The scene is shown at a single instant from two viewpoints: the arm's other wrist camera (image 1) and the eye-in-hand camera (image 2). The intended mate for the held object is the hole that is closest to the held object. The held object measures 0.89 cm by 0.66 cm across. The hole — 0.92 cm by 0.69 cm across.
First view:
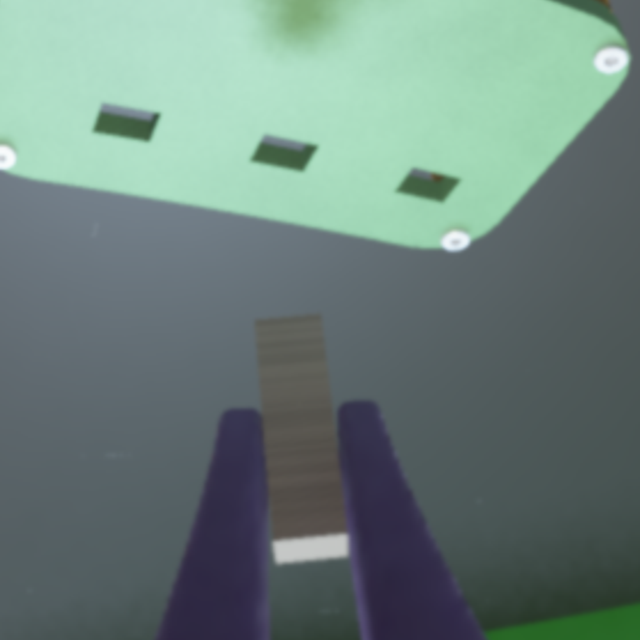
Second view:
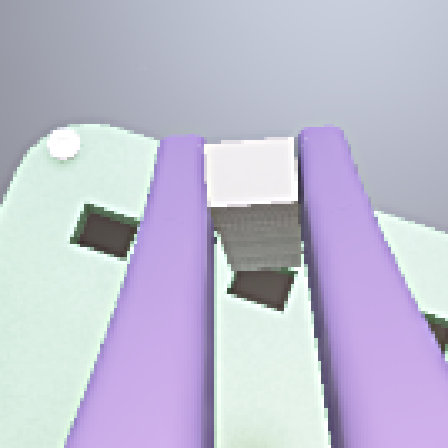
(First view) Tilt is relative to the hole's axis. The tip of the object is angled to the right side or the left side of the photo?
It is angled to the left side.
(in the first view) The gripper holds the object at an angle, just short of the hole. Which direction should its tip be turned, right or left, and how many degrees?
Right, 2 degrees
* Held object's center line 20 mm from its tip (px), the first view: (301, 460)
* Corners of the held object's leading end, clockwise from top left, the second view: (227, 220), (299, 215), (303, 266), (231, 272)
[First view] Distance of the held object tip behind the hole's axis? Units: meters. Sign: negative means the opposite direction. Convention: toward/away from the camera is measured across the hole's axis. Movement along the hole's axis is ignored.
-0.0042
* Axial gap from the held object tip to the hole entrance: 0.0354 m
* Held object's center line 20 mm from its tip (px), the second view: (257, 203)
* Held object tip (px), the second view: (265, 243)
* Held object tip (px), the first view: (288, 330)
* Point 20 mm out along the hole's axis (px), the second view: (259, 245)
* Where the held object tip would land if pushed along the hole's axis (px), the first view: (278, 135)
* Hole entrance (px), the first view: (284, 153)
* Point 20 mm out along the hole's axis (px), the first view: (289, 256)
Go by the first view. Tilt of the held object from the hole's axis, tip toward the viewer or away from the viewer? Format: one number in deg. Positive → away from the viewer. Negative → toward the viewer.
3
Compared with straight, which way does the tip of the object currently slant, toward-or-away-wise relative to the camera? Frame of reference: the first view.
Away from the camera
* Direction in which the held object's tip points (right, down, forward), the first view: [-0.13, -0.89, 0.45]
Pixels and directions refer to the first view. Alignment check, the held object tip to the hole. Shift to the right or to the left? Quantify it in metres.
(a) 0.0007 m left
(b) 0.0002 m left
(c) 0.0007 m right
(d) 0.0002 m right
c
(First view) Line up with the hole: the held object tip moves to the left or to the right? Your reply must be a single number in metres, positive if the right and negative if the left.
0.0007
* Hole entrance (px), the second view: (262, 282)
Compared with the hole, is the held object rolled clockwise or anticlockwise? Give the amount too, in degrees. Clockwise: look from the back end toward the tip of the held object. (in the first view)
23 degrees anticlockwise
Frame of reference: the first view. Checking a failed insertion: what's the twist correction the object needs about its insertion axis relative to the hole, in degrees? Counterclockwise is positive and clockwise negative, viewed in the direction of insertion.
-23°
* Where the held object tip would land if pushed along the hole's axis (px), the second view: (268, 308)
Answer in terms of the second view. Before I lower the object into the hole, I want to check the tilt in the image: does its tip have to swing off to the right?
No
